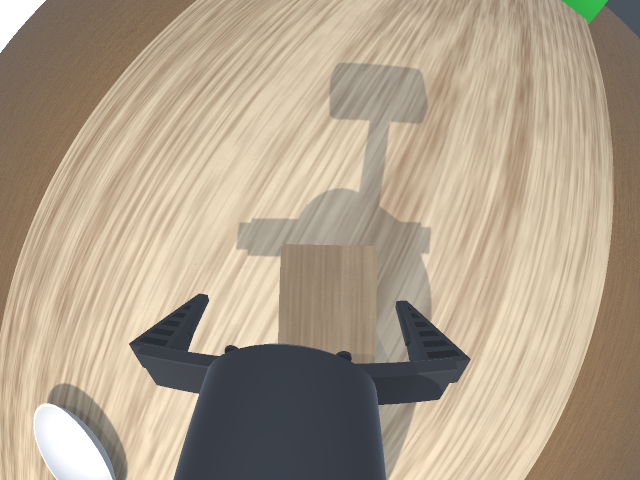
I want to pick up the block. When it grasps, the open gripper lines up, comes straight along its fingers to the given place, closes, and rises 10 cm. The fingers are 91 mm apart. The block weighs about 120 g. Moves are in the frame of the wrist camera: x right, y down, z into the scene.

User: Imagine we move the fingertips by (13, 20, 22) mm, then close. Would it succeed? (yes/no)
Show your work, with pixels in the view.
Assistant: Open fingertips: (246, 326) and (406, 329)
Their height above the table: 48 mm
Way in: clear.
The fingers overlap it by 14 mm from their tips.
Width at the pads: 51 mm
Once gripped, the pads press on it head-on.
Weight: about 120 g
Center of mass: (326, 306)
The pads can hold that.
Answer: yes

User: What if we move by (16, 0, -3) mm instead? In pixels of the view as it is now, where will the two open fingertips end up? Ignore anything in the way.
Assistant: (237, 300) and (428, 303)

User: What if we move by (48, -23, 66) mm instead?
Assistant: (310, 247) and (435, 250)

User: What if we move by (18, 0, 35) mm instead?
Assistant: (258, 287) and (409, 290)

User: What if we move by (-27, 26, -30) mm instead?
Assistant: (136, 361) and (342, 384)

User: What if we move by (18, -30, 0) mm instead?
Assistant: (241, 236) and (431, 240)

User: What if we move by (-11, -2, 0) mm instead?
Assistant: (188, 291) and (372, 299)
